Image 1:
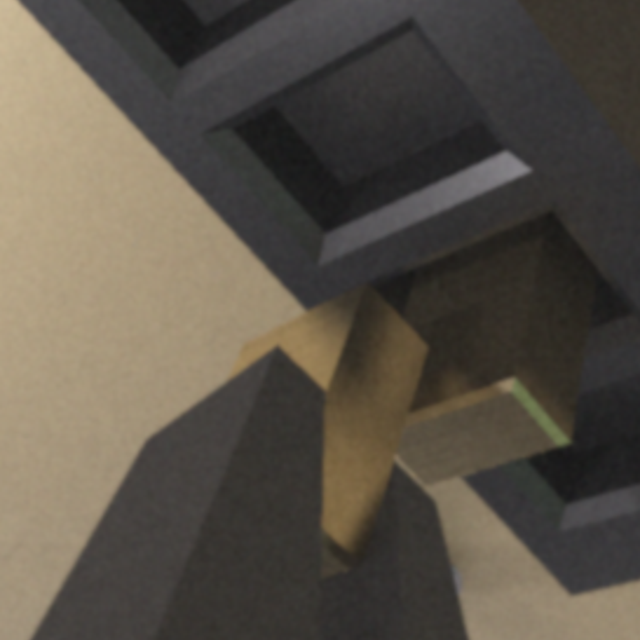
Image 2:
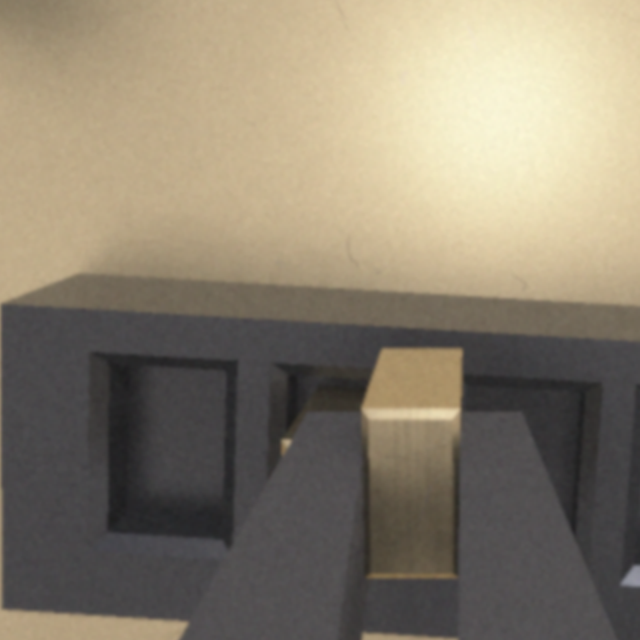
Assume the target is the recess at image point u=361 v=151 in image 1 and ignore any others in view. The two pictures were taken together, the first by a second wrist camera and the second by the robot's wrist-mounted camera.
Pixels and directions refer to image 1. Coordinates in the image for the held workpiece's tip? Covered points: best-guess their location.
[335, 340]
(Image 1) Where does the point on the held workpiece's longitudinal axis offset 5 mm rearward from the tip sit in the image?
[322, 374]
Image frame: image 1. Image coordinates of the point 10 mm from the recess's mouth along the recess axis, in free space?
[336, 214]
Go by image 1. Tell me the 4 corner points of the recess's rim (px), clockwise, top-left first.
[225, 140], [407, 41], [503, 163], [320, 246]
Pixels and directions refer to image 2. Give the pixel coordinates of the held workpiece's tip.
[422, 416]
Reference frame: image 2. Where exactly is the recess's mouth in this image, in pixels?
[521, 479]
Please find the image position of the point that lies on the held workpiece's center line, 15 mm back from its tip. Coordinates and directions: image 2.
[417, 454]
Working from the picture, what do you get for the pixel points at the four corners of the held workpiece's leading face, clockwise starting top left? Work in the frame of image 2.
[389, 353], [455, 353], [455, 479], [390, 479]
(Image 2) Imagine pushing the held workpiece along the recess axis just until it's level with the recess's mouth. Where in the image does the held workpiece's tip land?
[427, 396]
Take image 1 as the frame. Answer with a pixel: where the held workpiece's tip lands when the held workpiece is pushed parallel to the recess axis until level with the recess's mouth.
[358, 274]
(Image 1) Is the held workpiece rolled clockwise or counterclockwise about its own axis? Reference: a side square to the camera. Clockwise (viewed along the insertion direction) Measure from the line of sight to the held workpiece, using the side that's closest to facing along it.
clockwise
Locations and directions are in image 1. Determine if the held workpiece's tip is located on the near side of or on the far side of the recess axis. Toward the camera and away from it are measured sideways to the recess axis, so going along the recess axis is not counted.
far side
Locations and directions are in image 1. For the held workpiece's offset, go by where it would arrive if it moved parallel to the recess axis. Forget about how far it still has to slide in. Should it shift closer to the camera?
Yes
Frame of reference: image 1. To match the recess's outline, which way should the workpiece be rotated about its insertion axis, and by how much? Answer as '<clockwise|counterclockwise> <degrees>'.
clockwise 3
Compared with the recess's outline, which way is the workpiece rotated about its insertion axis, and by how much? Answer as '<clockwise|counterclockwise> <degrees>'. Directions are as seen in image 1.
counterclockwise 3
